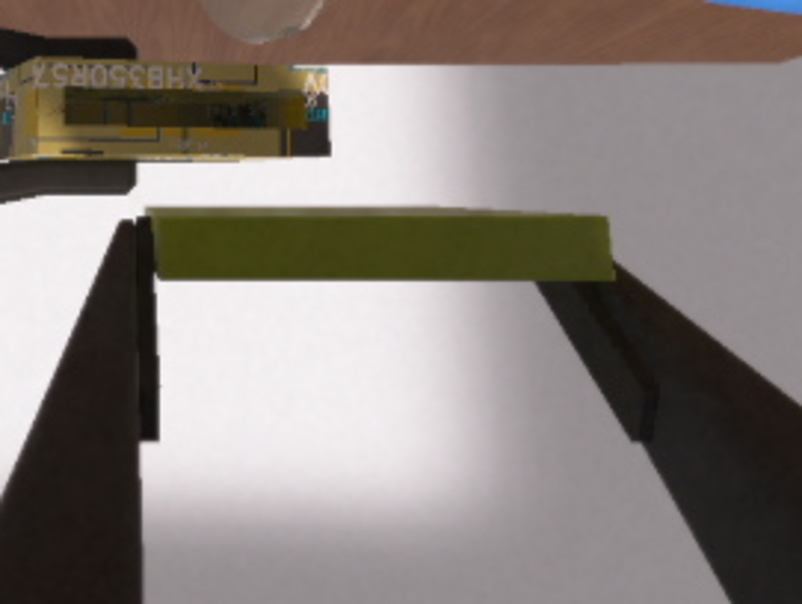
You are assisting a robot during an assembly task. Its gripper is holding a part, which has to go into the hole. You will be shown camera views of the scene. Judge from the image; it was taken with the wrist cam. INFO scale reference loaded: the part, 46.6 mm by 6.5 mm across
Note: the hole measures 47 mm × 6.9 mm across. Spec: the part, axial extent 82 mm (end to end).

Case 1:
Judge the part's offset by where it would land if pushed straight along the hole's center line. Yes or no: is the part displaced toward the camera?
No
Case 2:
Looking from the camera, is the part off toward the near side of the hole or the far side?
Far side
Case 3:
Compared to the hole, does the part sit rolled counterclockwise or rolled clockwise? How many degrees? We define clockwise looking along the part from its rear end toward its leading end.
0 deg
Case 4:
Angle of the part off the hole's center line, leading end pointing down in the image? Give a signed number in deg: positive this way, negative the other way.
1
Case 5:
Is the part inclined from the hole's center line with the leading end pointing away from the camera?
yes
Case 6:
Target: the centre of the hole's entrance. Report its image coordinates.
x=188, y=108
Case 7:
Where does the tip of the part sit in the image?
x=279, y=224
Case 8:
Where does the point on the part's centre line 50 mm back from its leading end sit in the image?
x=330, y=235
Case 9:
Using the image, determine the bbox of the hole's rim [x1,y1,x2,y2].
[63, 86, 306, 129]
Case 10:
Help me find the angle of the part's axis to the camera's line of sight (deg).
8 deg
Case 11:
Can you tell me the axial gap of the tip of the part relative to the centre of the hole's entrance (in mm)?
11.2 mm
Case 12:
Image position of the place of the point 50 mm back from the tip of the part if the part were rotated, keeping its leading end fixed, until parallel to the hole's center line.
x=442, y=235
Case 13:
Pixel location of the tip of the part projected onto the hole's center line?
x=212, y=104
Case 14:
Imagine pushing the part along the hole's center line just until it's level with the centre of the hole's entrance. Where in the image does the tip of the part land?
x=252, y=222
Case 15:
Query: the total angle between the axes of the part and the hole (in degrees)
18 deg
